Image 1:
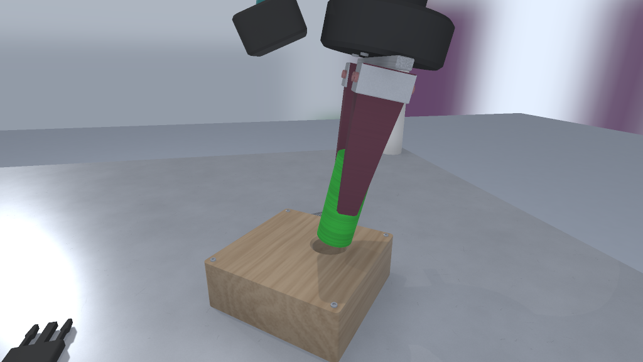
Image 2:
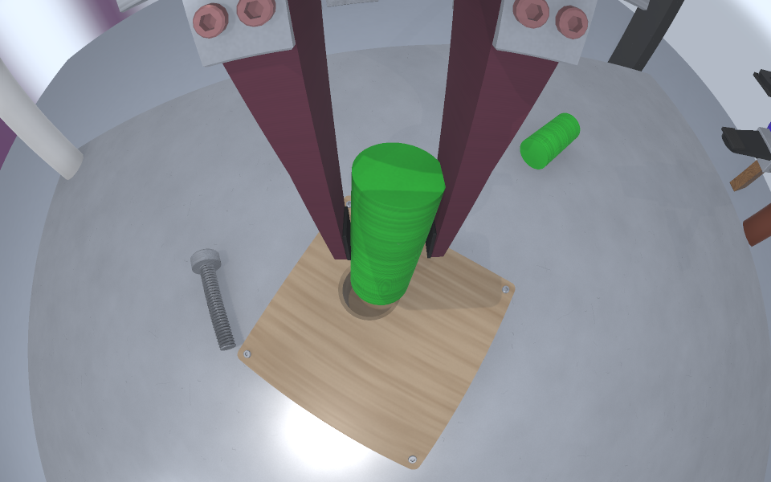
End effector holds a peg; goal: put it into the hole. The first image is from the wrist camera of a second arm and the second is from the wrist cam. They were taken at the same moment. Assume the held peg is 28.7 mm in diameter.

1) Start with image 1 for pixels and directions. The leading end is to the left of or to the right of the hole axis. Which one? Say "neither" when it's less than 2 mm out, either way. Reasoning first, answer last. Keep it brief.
Leading end at (334, 236), hole at (329, 243)
Gap along the axis ≈ 9.9 mm
Pushed straight in, it lands at (334, 247)
Its miss has a component of 4.4 px right
Scale that way ≈ 1.22 px/mm
Offset = 4.4 / 1.22 = 3.6 mm
Answer: right

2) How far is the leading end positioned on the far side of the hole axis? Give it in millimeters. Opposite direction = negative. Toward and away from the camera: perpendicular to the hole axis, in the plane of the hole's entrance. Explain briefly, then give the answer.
Image 1: leading end at (334, 236), hole at (329, 243)
Image 2: leading end at (379, 278), hole at (369, 288)
Let g be the gap along the axis, d the offset away from image 1's camera, and s the offset to the right in image 1
s ≈ 3.6 mm
In image 1 it looks 6.0 mm out along the axis: 0.86 g + 0.51 d = 6.0
In image 2 it looks 5.8 mm across the axis (right is positive): -0.96 d + 0.28 s = 5.8
Solving: g = 9.9 mm, d = -5.0 mm
Answer: -5.0

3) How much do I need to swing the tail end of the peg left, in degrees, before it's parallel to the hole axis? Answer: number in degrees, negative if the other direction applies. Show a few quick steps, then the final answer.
Leading end at (334, 236)
20 mm back along its center line: (340, 215)
If it were straight, that would be at (334, 213)
The difference has a component of 5.6 px right
At about 1.29 px/mm, that's 5.6 / 1.29 = 4.3 mm
Its tail end leans asin(4.3 / 20) = 12° that way, so its leading end points left
Answer: 12
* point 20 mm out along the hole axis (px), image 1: (330, 221)
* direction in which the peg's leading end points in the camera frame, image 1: [-0.22, 0.89, 0.41]
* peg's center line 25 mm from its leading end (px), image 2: (384, 250)
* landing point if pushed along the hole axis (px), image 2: (379, 282)

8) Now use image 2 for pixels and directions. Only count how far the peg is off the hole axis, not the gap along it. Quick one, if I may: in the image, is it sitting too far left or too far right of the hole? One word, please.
right
